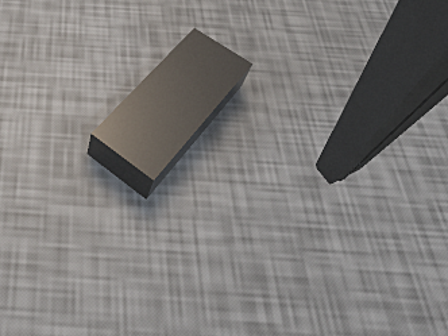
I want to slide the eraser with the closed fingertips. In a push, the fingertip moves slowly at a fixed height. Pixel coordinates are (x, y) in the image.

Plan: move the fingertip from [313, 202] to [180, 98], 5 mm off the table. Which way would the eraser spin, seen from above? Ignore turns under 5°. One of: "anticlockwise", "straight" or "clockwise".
anticlockwise
